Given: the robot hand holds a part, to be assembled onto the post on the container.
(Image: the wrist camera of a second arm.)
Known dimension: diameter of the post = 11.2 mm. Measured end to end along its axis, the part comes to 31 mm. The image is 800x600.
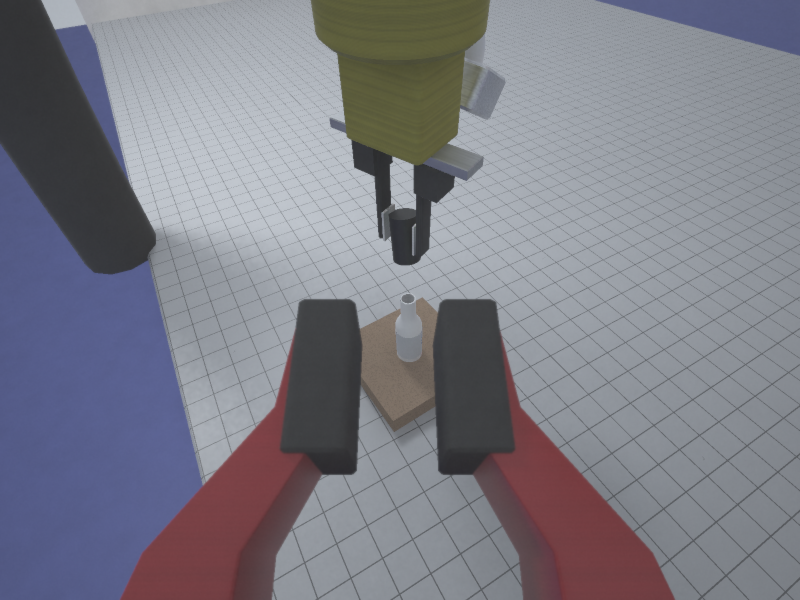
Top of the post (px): [408, 298]
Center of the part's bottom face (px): [406, 259]
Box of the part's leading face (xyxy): [393, 252, 420, 265]
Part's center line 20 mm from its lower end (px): [404, 230]
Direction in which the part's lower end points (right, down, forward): [0.08, 0.83, 0.55]
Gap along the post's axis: 37 mm
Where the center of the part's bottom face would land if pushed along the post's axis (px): [408, 298]
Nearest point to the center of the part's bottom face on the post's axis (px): [407, 258]
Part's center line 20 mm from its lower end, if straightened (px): [406, 234]
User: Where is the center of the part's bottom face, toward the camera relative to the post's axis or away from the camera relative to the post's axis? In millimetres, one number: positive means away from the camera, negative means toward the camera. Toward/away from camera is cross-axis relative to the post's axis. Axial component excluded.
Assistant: 0
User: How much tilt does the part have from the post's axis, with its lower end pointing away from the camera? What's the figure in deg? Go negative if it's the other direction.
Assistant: -12
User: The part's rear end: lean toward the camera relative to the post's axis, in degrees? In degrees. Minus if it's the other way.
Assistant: -12
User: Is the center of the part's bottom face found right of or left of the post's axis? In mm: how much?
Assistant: 0 mm
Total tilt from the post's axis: 13°
